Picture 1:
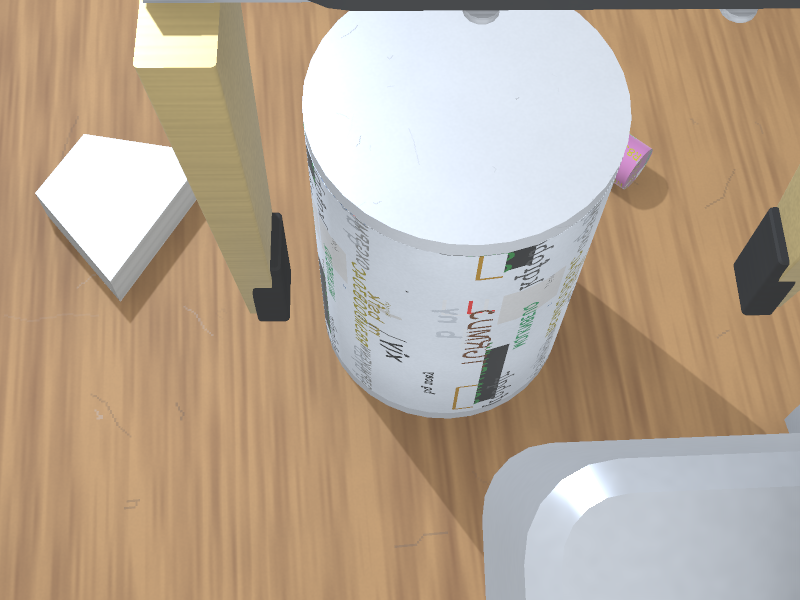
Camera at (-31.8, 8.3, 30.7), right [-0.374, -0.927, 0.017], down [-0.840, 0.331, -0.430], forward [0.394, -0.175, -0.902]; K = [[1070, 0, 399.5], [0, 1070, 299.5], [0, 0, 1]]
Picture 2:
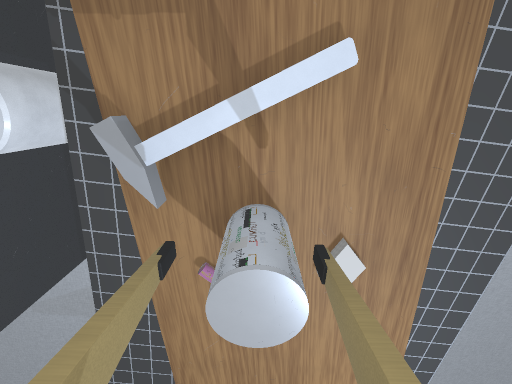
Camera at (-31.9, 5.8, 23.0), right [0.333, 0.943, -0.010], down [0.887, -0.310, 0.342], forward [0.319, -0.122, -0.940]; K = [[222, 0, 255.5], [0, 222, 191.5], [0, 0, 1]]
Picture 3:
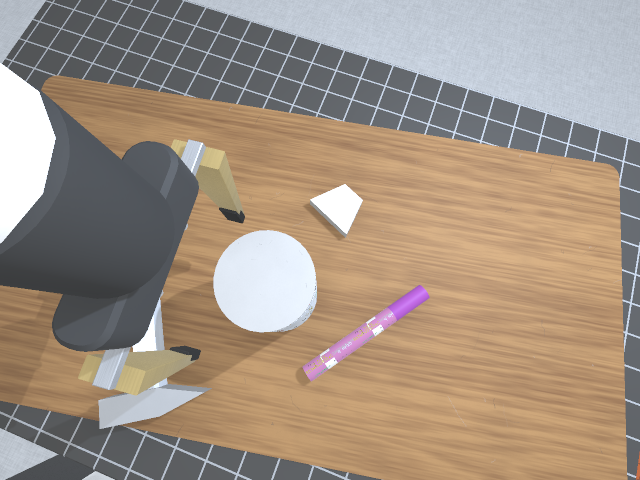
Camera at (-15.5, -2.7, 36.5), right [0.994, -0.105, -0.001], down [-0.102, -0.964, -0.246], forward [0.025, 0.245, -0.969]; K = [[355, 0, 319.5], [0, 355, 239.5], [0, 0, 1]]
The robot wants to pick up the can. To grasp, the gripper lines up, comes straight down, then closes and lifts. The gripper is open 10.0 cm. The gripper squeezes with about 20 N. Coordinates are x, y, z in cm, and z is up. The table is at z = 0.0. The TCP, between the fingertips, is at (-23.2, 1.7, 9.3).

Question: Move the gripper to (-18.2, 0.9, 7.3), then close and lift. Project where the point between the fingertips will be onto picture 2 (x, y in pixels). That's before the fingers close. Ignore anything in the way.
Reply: (256, 284)

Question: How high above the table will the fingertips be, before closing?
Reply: 7.3 cm

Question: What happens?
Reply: It's held firmly, and lifts cleanly.

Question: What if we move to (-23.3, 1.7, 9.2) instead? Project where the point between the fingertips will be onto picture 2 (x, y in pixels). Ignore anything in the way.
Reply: (244, 248)

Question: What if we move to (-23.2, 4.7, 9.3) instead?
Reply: (284, 238)

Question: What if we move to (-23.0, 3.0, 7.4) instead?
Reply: (262, 234)

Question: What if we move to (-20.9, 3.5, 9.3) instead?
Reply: (277, 268)

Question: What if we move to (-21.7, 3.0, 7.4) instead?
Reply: (266, 247)

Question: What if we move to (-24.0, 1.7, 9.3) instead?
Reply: (240, 241)

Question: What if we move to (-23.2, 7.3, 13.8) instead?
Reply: (343, 271)

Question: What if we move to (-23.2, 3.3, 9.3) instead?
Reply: (265, 244)
